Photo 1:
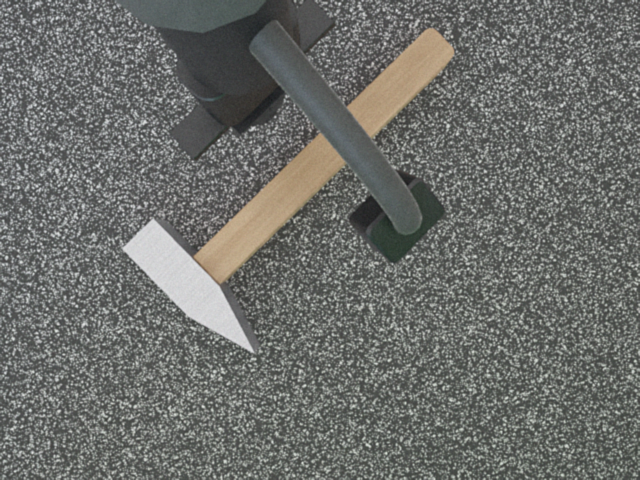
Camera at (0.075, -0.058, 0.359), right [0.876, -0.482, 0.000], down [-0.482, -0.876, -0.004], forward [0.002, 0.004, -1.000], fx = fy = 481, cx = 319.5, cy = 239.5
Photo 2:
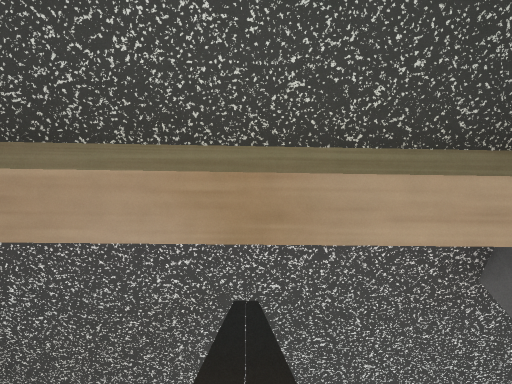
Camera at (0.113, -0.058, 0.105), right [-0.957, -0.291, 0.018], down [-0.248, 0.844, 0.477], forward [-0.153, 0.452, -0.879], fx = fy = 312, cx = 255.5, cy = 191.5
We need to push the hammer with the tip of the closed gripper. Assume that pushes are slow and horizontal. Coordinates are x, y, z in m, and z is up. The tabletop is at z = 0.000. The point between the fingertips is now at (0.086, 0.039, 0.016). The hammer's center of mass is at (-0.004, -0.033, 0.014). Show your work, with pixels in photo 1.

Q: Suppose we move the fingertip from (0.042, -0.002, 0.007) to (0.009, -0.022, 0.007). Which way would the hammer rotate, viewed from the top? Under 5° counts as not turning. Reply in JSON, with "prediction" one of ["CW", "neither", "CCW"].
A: Center of mass: (206, 265)
Path: (243, 197) to (217, 242)
Looking along the push, its line passes 0.003 m right of the center of mass.
The fingertip meets that side 75° from head-on, so it slides along it, and the force ends up left of the center of mass.
That turns it clockwise.
Answer: {"prediction": "CW"}
